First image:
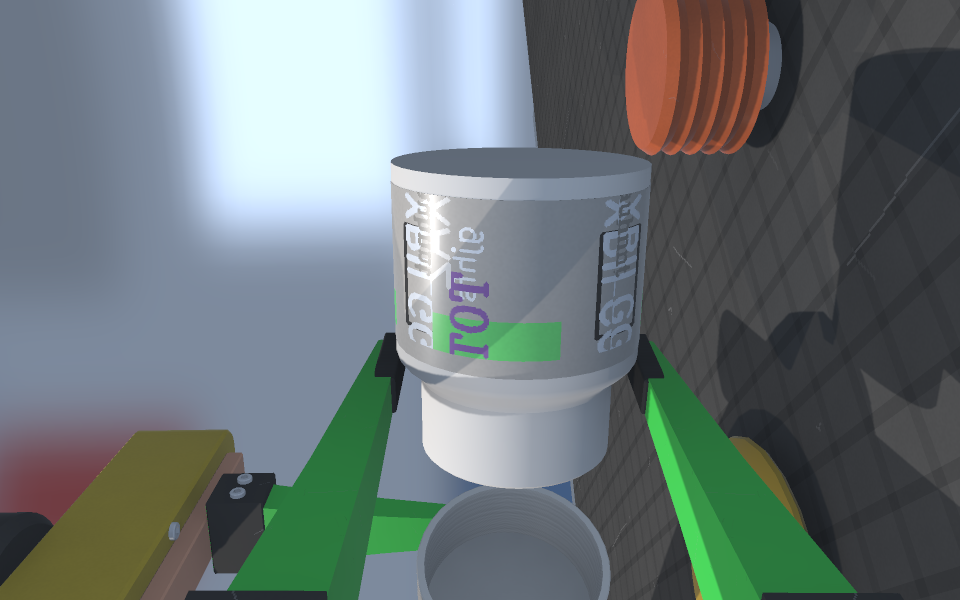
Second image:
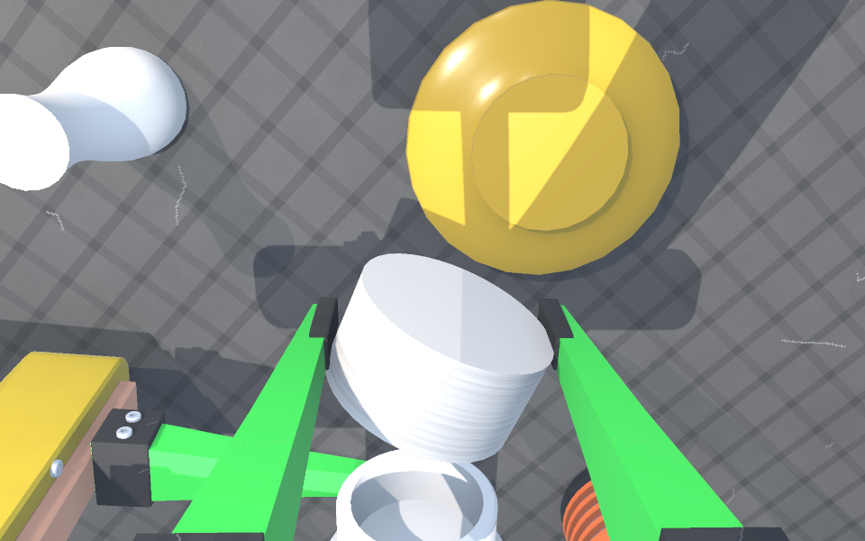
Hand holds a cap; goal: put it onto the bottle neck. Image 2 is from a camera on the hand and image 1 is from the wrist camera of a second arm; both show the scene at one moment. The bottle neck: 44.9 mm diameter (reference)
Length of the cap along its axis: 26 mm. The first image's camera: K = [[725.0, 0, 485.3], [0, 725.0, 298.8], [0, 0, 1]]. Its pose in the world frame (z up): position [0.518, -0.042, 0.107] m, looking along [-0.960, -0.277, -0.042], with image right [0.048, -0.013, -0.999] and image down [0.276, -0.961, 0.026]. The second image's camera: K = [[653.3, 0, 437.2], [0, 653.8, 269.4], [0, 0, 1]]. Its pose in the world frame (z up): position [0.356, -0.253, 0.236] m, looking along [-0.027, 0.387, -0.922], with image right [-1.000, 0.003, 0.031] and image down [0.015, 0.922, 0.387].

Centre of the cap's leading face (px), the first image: [513, 561]
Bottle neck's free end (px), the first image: [514, 440]
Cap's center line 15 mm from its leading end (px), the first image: [510, 591]
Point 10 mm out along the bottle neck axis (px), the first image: [513, 476]
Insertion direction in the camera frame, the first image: [0.01, -0.95, -0.30]
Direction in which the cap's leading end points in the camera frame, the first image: [0.04, -0.78, -0.63]
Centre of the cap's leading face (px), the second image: [418, 391]
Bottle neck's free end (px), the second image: [417, 498]
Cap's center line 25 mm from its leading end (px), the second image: [458, 311]
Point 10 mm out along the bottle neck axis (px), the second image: [417, 469]
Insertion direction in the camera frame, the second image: [-0.02, 0.92, 0.40]
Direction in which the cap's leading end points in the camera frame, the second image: [-0.39, 0.84, 0.37]
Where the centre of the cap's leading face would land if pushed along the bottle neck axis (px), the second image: [417, 497]
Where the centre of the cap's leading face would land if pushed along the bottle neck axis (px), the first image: [516, 440]
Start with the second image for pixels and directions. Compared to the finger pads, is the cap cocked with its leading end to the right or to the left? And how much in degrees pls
Left, 22°
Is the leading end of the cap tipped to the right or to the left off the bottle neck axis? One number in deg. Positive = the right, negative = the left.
-22
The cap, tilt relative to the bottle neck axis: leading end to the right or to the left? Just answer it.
Left
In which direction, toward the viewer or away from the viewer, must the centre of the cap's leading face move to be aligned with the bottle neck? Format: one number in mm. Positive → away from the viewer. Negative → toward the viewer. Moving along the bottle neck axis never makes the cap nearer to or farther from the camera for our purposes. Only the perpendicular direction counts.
-0.4
